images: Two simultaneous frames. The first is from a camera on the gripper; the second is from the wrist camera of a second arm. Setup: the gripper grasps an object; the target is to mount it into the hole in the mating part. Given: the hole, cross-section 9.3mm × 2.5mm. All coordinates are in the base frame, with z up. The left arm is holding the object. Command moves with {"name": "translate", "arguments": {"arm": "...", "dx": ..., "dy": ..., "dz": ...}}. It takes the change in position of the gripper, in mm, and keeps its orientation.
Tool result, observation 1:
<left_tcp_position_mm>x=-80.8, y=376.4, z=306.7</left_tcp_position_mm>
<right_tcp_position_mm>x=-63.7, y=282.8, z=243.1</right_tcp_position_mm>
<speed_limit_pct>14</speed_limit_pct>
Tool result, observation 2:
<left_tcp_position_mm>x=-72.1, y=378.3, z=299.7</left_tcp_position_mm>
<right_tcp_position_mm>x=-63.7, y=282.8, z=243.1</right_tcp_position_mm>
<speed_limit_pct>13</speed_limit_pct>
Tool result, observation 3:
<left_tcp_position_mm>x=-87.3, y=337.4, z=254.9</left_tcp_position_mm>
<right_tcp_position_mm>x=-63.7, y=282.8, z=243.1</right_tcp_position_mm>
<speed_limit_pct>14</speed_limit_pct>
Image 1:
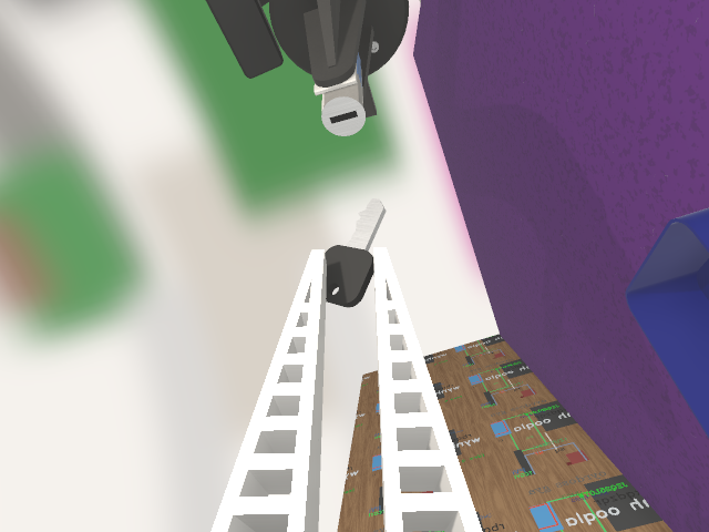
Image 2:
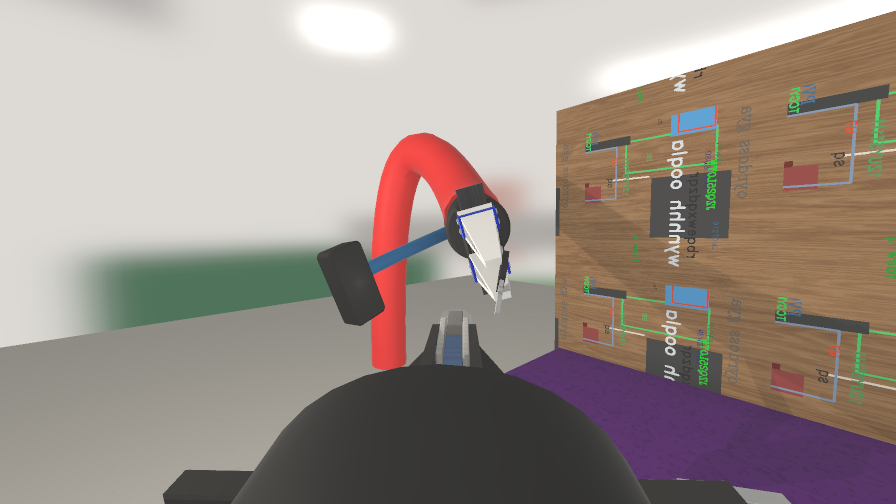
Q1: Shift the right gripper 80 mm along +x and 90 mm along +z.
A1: {"name": "translate", "arguments": {"arm": "right", "dx": 80.0, "dy": 0.0, "dz": 90.0}}
